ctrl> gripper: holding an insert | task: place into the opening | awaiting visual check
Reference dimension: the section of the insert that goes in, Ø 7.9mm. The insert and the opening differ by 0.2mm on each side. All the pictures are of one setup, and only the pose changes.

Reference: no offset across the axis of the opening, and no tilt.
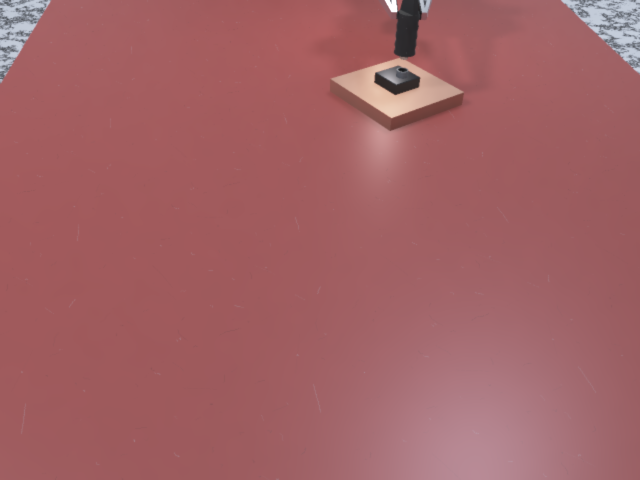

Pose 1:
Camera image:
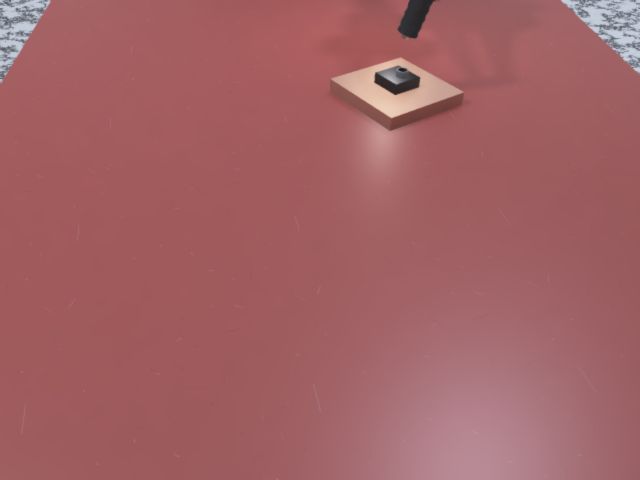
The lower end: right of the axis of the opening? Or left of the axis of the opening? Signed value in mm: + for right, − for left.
-1

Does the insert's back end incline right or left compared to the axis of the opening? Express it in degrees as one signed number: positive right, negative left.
17.0
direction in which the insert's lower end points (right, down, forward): [-0.32, 0.72, 0.62]

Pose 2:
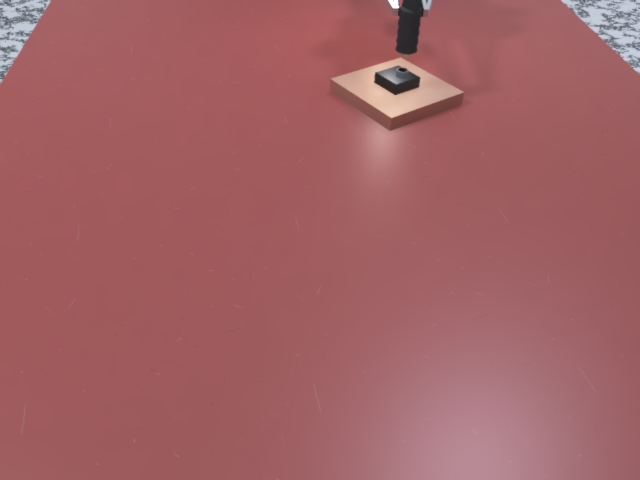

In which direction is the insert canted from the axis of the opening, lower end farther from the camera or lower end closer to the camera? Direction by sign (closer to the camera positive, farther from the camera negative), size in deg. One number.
-2.1

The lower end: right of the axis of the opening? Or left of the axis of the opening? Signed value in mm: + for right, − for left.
1

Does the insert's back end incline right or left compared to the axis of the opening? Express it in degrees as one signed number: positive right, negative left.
-0.2
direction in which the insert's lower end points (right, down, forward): [-0.02, 0.74, 0.67]

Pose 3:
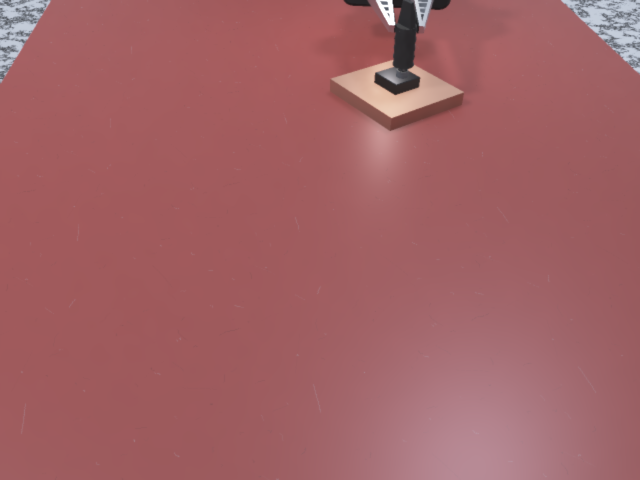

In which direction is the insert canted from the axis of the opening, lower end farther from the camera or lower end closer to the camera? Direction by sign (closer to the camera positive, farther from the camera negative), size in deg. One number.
-2.8

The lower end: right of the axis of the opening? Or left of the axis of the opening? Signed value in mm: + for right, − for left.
0

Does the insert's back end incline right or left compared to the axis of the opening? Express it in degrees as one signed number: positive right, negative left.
-1.3
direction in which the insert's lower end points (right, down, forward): [0.00, 0.73, 0.68]

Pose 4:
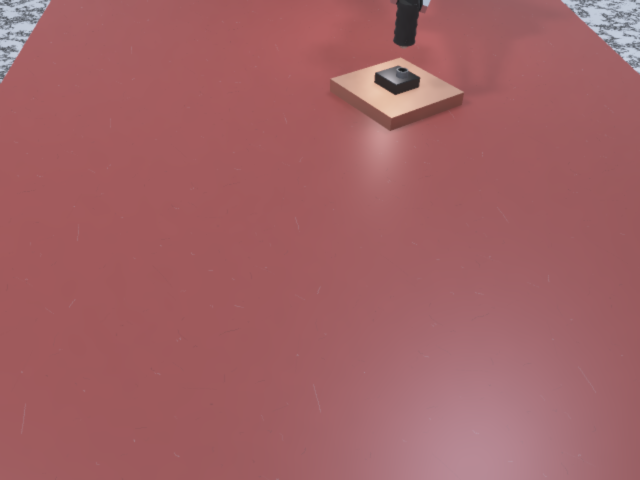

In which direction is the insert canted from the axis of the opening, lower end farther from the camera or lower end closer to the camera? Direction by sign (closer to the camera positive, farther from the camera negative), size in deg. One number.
-4.9

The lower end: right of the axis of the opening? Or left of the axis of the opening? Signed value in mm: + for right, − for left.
-2

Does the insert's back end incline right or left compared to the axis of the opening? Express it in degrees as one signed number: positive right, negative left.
0.6
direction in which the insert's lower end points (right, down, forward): [-0.02, 0.70, 0.71]
